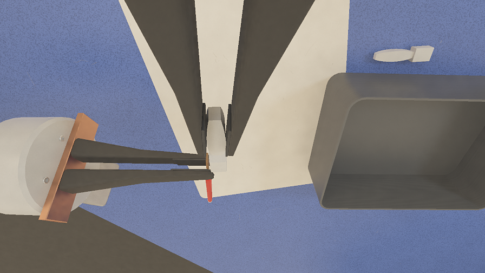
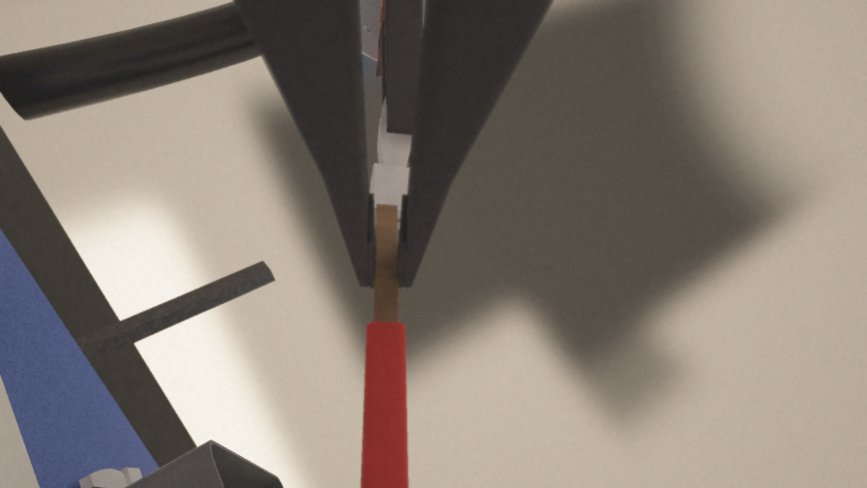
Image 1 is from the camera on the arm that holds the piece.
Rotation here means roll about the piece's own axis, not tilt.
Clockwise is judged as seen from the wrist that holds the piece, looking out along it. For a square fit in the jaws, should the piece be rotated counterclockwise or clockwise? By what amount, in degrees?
Clockwise, 3°
